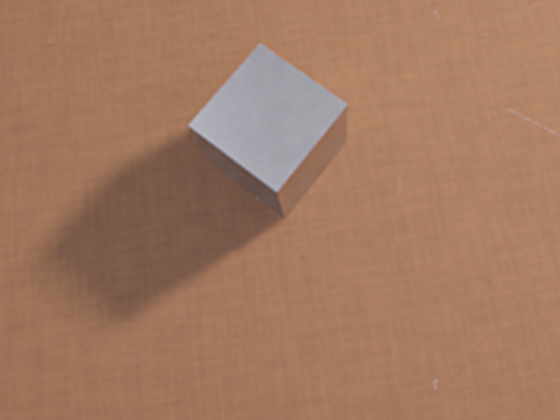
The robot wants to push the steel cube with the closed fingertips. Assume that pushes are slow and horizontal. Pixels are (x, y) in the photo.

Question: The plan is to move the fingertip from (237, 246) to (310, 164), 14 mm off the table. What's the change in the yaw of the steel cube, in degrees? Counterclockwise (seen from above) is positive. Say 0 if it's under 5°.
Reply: 39
